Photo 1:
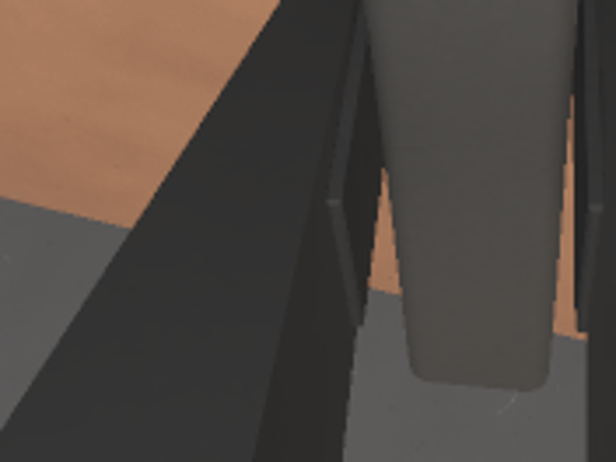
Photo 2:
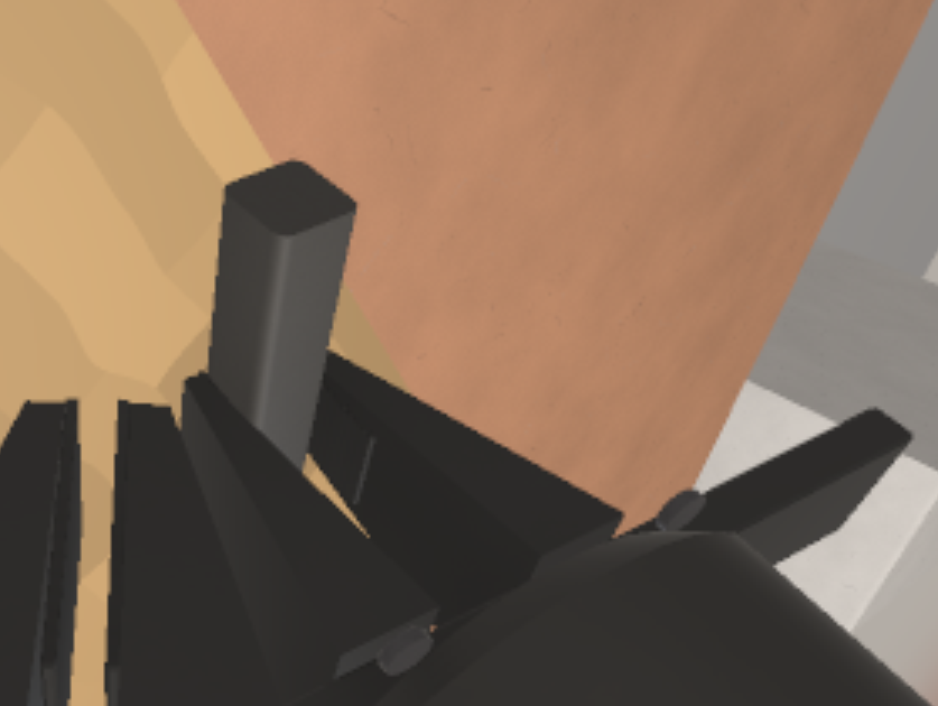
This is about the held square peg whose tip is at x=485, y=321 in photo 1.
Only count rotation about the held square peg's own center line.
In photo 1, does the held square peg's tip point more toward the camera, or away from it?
away

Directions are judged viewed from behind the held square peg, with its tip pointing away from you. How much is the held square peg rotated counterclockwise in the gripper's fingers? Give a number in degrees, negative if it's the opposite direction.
-5
